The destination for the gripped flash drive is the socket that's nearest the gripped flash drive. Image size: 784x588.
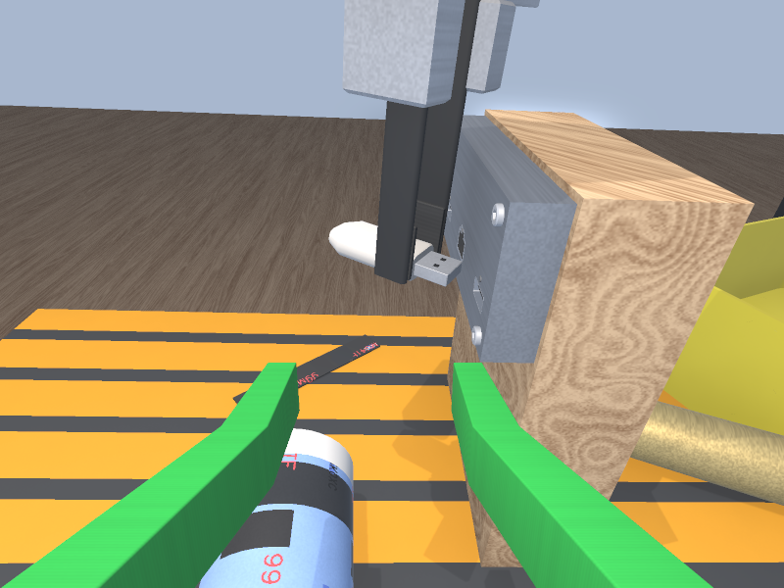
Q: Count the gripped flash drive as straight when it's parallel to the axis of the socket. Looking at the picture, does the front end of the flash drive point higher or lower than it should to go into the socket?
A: lower

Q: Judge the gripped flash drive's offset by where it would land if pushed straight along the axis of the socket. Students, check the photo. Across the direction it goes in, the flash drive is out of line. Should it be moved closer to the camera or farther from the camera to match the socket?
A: Closer

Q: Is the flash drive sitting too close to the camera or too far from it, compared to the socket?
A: Too far

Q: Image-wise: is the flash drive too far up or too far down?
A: Too far up

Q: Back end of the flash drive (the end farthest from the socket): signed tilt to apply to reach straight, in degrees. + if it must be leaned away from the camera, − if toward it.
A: -27°

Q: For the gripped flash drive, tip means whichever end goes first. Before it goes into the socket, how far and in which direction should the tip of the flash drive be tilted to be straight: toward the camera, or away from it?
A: 27° away from the camera
